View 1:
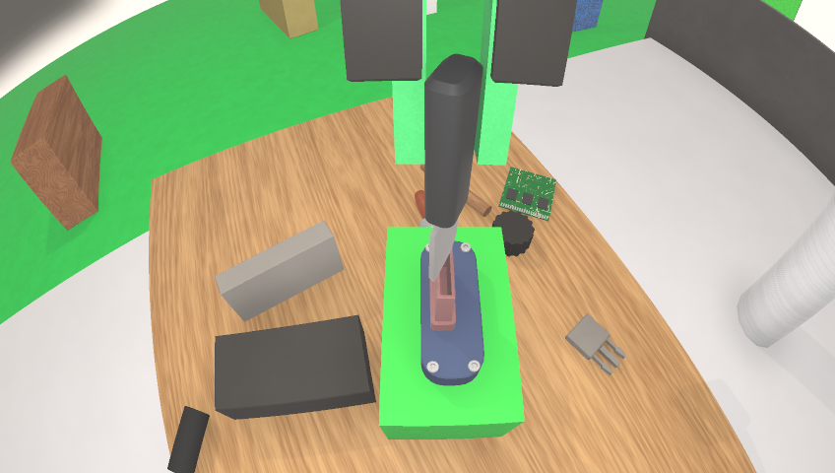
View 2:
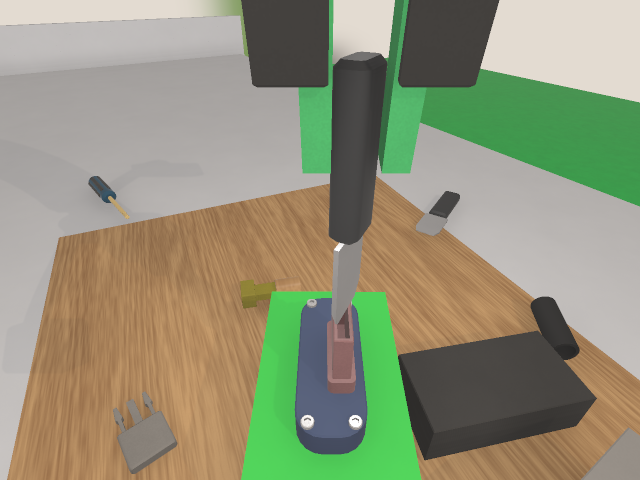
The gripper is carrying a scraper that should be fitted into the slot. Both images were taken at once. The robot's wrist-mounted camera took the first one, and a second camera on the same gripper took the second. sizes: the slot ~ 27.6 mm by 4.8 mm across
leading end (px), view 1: (442, 264)
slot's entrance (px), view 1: (444, 266)
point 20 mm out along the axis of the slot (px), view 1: (447, 240)
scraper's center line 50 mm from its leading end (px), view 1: (448, 186)
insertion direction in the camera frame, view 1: [0.01, 0.58, 0.81]
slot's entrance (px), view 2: (342, 312)
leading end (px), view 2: (345, 309)
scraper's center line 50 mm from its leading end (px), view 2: (352, 202)
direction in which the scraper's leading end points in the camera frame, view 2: [-0.01, 0.82, 0.57]
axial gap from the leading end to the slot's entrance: 1.7 mm
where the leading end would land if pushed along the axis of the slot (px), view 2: (345, 312)
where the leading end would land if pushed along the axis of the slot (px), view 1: (442, 266)
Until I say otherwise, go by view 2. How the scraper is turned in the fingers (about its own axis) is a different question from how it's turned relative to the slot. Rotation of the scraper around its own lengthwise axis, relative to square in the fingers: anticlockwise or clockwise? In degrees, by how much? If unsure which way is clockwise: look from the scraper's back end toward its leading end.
clockwise, 25°
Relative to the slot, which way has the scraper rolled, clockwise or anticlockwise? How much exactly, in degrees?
clockwise, 25°
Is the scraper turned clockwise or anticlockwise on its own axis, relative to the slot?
clockwise
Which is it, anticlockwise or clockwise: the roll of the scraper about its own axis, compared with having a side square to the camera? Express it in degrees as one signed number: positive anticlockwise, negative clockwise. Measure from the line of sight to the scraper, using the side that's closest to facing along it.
-20
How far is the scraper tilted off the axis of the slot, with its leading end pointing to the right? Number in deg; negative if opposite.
0
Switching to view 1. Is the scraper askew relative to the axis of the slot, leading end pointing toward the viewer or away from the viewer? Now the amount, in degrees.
away, 1°
